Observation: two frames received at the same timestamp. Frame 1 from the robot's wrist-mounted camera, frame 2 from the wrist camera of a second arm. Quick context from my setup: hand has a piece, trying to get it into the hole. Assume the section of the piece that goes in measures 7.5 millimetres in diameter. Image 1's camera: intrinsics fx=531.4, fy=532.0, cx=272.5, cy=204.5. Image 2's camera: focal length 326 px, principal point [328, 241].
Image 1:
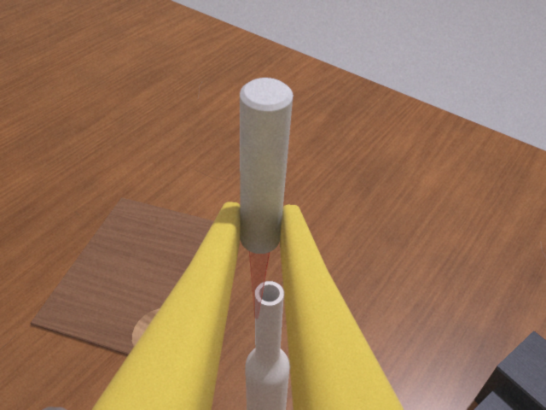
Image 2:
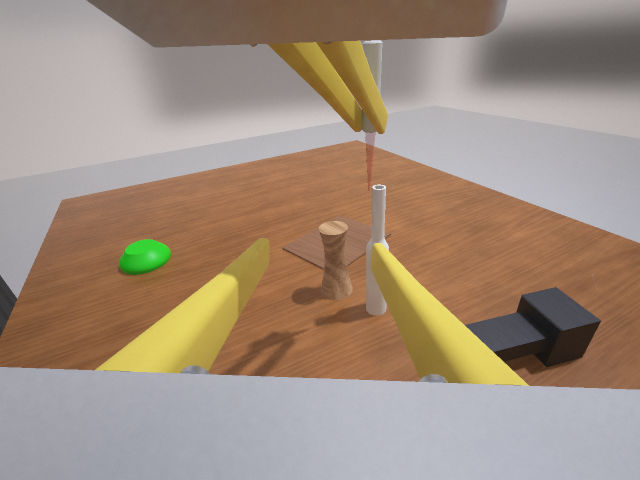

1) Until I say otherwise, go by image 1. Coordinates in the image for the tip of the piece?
[256, 317]

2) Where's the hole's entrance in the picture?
[269, 293]

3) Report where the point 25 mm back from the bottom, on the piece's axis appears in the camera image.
[258, 279]

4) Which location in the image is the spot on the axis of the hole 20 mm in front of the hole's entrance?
[270, 261]

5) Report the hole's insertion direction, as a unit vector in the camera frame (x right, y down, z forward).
[-0.02, 0.69, 0.72]

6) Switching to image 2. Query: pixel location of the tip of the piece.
[369, 190]

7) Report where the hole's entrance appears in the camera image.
[379, 187]

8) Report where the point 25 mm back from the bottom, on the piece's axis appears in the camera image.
[369, 159]

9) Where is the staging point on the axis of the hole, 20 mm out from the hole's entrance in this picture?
[379, 163]

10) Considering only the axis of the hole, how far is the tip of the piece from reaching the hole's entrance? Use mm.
1.6 mm

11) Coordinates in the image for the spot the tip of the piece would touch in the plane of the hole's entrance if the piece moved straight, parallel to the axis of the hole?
[368, 191]

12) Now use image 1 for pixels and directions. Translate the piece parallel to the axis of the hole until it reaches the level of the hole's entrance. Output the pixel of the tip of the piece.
[256, 319]

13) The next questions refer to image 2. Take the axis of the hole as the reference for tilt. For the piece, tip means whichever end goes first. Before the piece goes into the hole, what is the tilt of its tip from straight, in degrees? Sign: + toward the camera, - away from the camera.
-2.2°

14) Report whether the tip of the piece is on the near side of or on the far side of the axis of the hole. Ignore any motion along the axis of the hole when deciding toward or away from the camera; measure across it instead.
Near side

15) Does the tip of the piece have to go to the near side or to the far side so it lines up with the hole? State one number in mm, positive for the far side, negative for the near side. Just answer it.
9.9

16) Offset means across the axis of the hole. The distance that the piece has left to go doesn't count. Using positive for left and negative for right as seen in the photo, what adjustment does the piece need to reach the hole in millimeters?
-8.1 mm

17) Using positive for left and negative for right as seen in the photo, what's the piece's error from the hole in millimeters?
+8.1 mm
